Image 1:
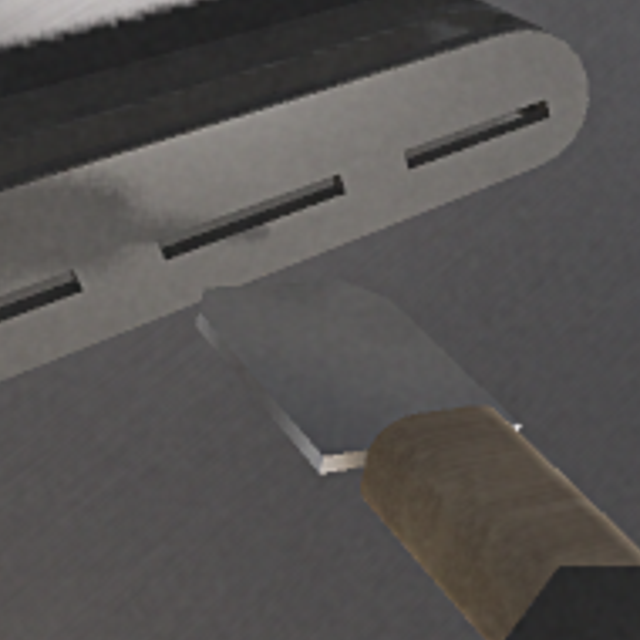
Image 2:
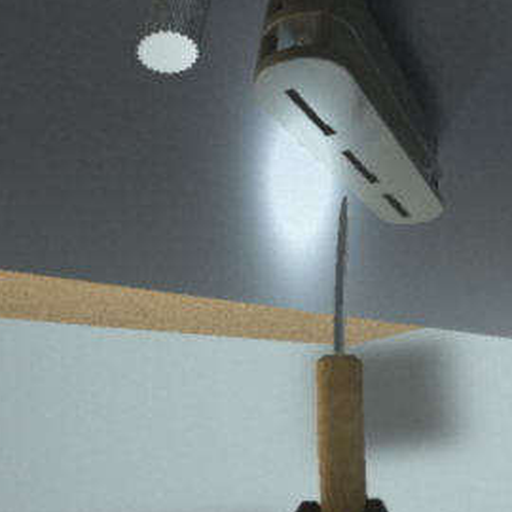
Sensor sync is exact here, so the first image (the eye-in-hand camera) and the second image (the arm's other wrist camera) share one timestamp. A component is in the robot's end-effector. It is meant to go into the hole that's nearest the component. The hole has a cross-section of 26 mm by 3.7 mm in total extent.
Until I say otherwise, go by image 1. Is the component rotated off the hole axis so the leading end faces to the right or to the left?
right

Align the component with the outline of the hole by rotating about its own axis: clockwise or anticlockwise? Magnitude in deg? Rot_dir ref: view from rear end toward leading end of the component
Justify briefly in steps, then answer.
Across its leading end, its midline runs from (203, 291) to (340, 283)
Matched to the hole, that would run from (205, 313) to (339, 262)
So it's rolled about 24° clockwise
So: anticlockwise, 24°

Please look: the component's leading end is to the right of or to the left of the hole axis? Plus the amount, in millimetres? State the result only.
left, 5.3 mm

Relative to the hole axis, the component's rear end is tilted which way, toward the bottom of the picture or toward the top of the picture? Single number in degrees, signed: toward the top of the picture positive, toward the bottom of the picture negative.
-4

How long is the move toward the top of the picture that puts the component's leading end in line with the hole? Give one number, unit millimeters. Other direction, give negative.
3.5

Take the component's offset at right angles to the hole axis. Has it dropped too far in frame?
Yes

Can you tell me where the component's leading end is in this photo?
(274, 287)

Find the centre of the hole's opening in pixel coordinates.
(256, 215)

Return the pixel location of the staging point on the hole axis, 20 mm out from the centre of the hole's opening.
(316, 260)

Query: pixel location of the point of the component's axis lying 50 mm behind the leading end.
(439, 460)

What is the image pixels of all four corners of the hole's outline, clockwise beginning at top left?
(155, 239), (340, 173), (346, 193), (165, 260)

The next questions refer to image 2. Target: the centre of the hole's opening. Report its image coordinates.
(361, 167)

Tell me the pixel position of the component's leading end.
(345, 208)

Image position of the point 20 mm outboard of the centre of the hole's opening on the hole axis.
(363, 223)

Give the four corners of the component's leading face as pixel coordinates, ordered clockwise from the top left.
(343, 196), (346, 196), (347, 219), (344, 219)

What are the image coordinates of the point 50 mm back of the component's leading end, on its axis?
(339, 369)

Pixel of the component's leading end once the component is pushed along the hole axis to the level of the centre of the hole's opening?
(345, 163)

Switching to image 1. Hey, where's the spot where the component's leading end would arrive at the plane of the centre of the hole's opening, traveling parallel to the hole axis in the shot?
(227, 249)

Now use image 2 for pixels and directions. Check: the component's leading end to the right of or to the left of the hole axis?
left
